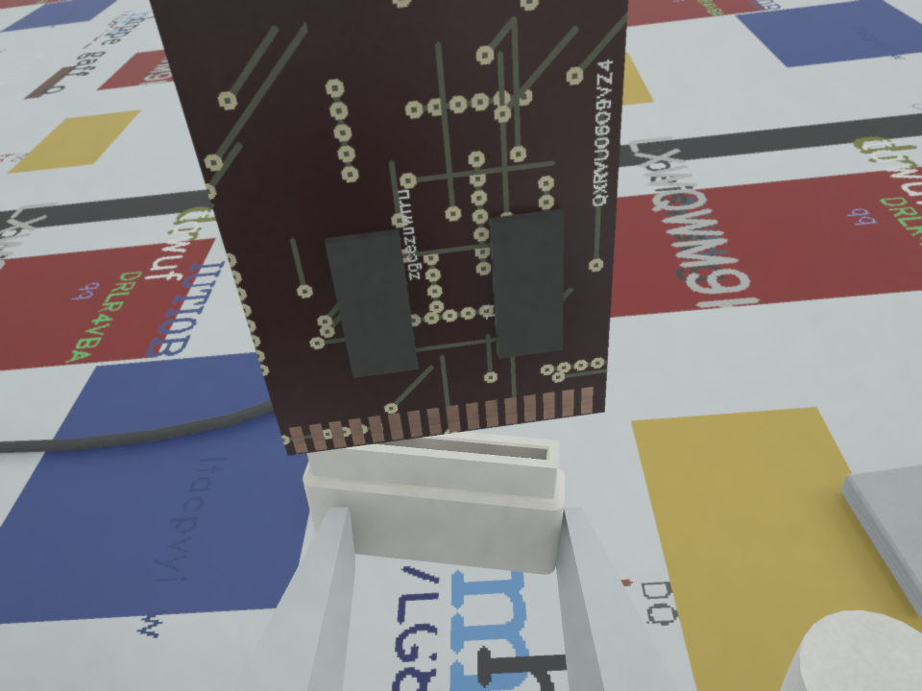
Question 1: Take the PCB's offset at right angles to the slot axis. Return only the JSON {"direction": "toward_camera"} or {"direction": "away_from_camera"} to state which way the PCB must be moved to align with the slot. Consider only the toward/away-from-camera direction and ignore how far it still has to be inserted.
{"direction": "away_from_camera"}
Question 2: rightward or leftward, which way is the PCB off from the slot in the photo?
rightward
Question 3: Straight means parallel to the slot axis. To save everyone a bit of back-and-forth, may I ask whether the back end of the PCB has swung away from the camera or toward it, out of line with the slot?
Away
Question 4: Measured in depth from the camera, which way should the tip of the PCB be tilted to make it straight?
Away from the camera
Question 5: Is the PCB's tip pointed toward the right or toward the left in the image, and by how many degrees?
Toward the right, 3.5°
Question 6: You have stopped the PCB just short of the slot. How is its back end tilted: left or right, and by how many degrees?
Left, 3.5°
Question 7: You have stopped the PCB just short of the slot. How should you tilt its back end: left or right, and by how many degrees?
Right, 3.5°
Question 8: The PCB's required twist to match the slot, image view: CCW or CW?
CW
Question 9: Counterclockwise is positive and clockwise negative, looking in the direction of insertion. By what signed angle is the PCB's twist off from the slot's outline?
+14.3°
